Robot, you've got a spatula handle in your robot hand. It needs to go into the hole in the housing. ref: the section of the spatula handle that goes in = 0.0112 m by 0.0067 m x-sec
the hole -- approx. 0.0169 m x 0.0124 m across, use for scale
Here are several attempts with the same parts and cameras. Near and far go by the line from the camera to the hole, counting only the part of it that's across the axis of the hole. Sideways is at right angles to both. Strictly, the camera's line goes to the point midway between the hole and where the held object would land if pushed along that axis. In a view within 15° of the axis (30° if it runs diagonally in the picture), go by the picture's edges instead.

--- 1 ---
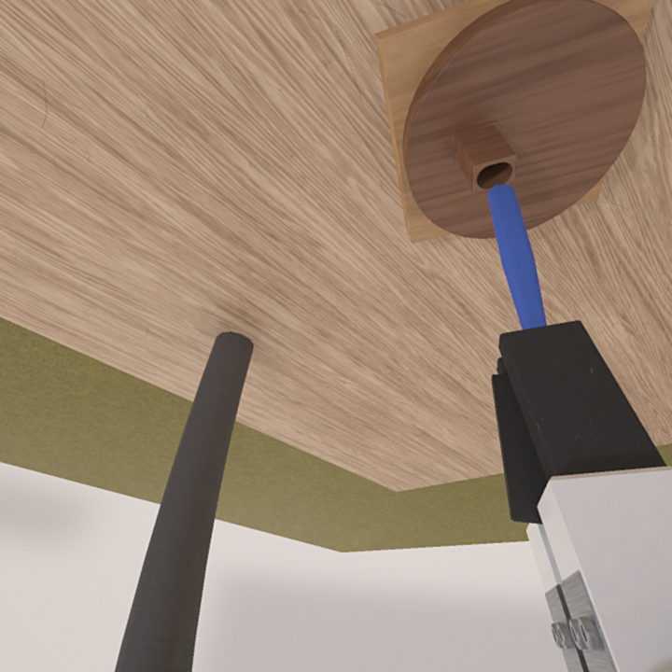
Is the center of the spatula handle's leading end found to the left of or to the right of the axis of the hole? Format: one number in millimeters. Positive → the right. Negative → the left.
-0.7
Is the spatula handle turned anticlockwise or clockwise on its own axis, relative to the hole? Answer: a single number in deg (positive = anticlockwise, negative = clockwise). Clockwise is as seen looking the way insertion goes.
-5
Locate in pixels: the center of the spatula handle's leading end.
[499, 188]

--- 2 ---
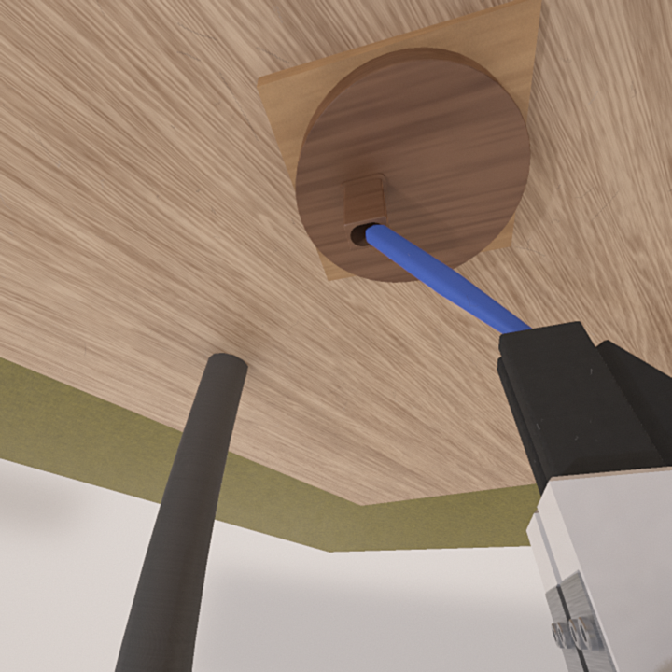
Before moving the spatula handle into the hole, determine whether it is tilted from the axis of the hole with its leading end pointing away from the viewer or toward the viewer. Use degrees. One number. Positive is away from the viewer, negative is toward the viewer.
+3
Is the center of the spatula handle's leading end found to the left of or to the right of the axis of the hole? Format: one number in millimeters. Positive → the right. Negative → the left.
+1.9
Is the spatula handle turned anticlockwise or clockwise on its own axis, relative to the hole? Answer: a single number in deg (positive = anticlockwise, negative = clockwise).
-4
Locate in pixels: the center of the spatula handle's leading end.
[371, 230]

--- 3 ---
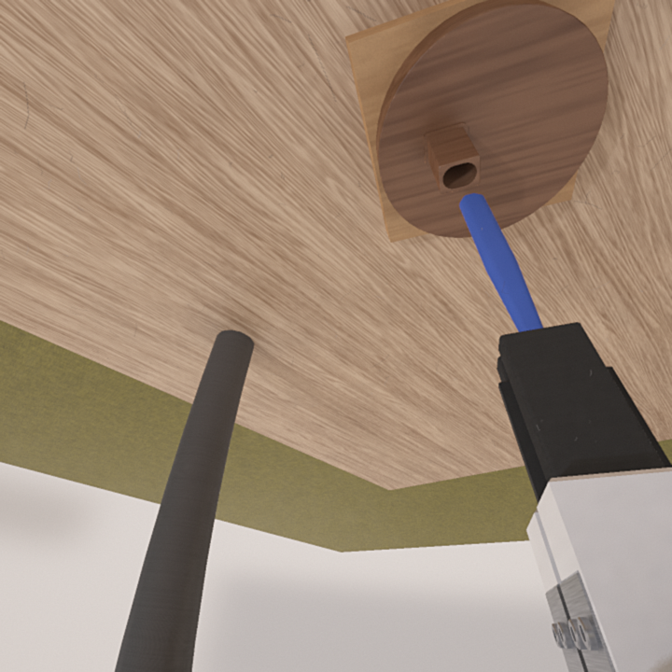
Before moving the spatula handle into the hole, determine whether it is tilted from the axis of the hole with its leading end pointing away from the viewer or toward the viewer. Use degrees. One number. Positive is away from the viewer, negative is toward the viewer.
0
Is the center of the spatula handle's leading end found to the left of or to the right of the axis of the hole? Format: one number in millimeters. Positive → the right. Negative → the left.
0.0
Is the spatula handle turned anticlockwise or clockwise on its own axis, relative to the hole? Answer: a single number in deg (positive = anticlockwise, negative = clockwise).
0
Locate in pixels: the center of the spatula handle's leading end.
[469, 198]

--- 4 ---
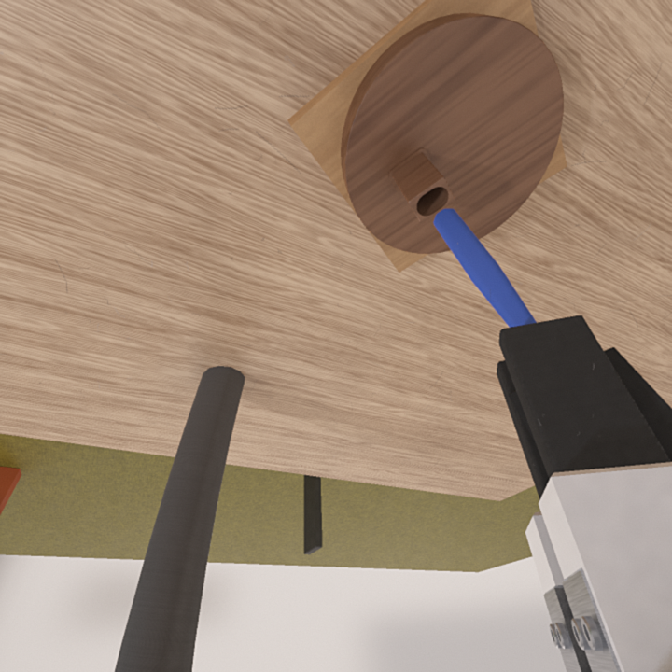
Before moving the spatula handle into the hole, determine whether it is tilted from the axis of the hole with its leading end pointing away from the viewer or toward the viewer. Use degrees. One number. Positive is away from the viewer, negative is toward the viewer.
0
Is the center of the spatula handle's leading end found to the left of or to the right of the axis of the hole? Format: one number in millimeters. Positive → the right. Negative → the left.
+0.1
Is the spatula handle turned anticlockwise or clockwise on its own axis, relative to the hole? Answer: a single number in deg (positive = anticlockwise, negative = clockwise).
0
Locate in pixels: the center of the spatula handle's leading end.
[442, 214]

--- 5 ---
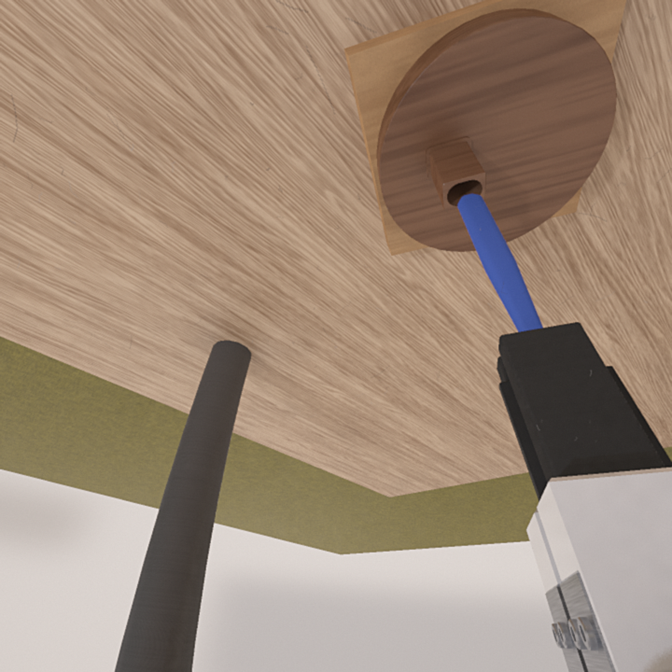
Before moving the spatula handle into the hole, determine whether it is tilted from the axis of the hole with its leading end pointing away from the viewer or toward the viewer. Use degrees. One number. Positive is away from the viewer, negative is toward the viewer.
0
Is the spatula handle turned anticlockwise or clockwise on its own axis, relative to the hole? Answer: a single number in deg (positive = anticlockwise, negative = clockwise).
0
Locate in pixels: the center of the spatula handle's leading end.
[467, 198]

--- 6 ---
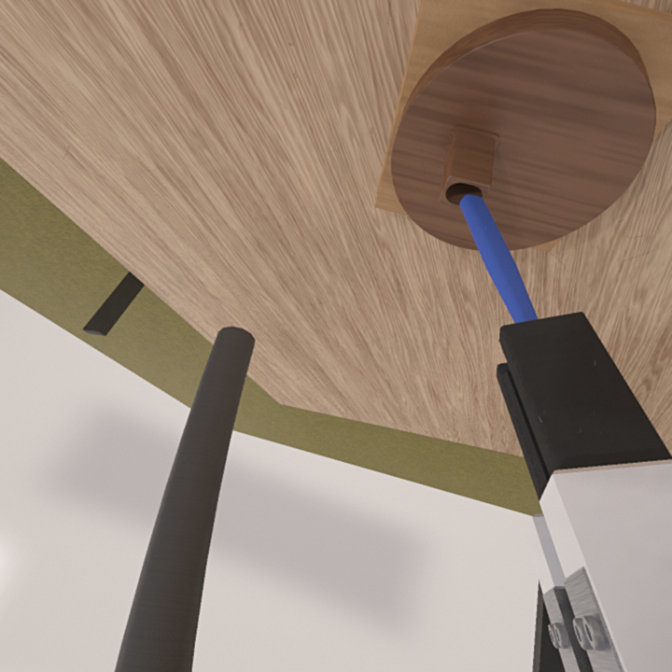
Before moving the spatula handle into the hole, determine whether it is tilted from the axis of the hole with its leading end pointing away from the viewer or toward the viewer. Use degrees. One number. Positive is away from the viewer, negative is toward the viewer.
+9
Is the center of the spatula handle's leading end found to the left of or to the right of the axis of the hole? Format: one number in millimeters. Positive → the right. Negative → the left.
+3.0
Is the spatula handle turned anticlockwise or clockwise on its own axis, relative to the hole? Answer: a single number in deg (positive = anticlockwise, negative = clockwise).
-2
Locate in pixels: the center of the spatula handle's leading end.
[469, 198]

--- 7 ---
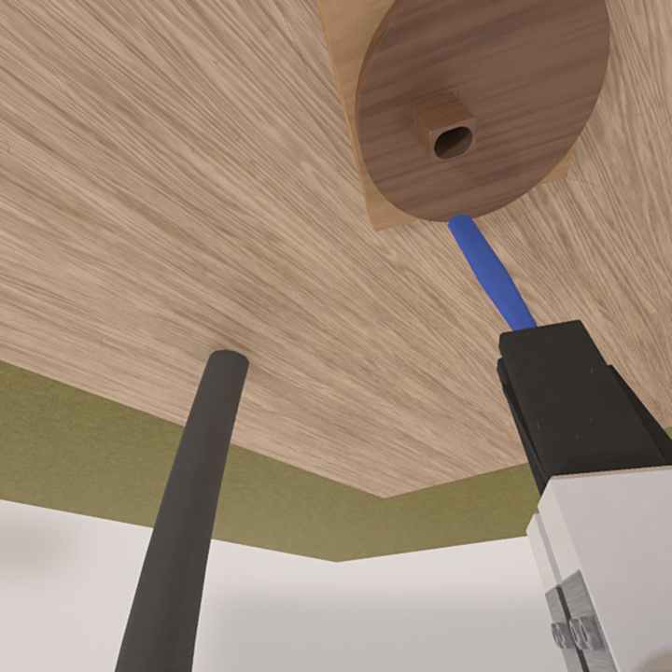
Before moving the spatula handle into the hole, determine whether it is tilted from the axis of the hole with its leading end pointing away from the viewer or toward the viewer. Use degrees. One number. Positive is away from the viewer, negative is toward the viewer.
+5
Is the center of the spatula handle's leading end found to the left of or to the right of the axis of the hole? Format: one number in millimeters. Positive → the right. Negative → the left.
-14.9
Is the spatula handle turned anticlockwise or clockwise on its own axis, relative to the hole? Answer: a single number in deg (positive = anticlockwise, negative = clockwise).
-2
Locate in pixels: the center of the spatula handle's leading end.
[457, 218]
